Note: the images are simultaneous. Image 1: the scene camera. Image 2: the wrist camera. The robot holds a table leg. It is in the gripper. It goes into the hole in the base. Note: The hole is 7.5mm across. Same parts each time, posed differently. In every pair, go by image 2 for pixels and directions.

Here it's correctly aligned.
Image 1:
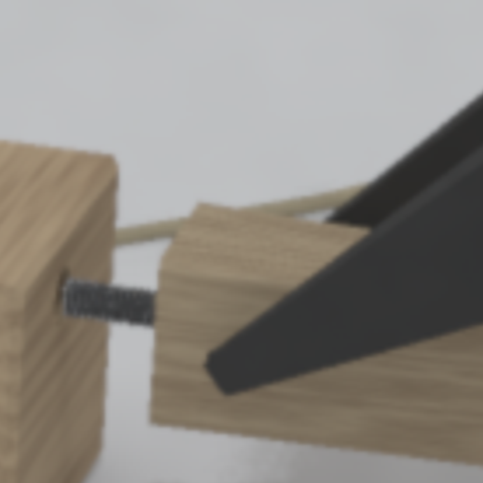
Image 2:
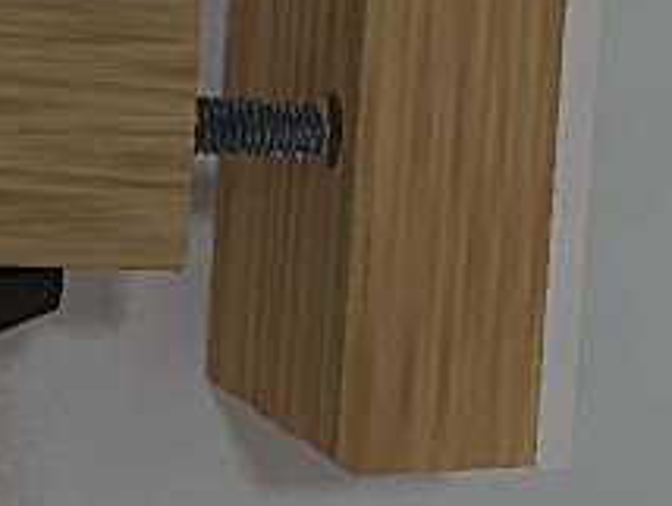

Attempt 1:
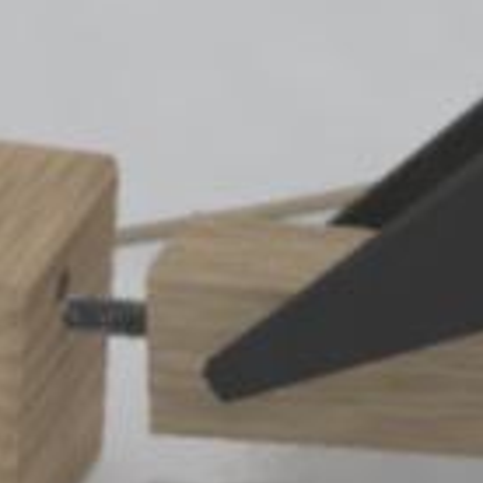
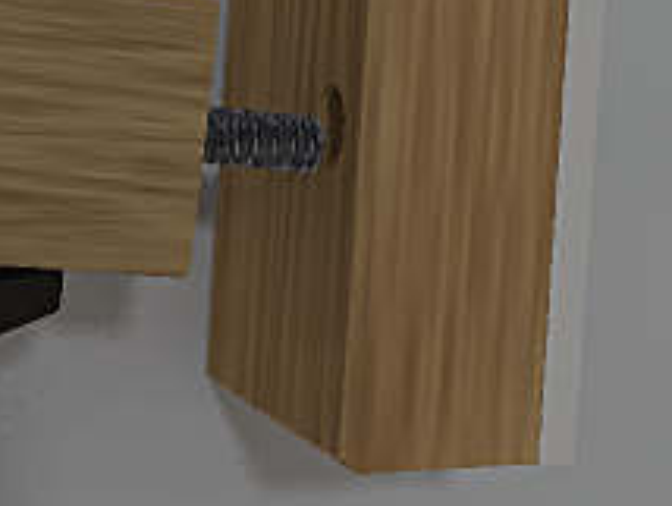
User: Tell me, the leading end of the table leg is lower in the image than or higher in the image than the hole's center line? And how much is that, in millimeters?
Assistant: Lower, 2 mm
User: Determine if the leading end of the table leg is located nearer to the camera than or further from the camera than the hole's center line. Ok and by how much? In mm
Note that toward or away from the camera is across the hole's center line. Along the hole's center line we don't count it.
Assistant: Further, 3 mm
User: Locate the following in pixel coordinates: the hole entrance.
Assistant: [330, 126]

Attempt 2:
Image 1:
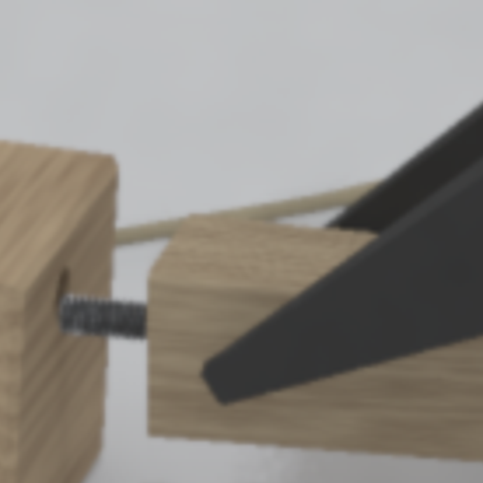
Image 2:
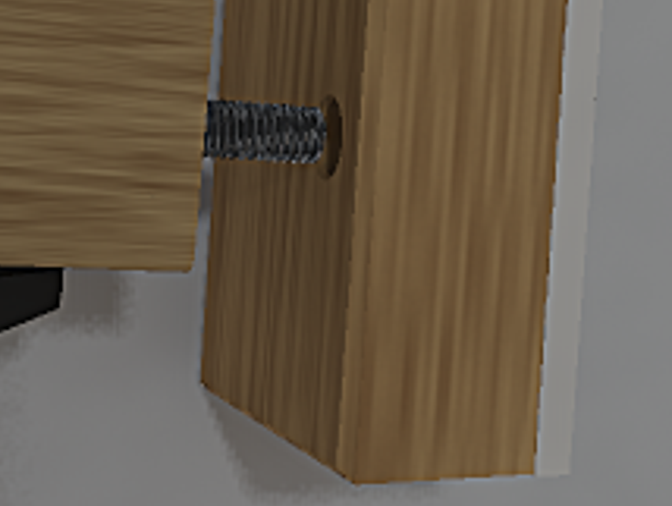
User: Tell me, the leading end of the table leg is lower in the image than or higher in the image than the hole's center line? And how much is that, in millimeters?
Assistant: 0 mm
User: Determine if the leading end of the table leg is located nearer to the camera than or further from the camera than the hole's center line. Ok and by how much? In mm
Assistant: Further, 3 mm
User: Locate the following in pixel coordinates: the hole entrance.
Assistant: [327, 137]
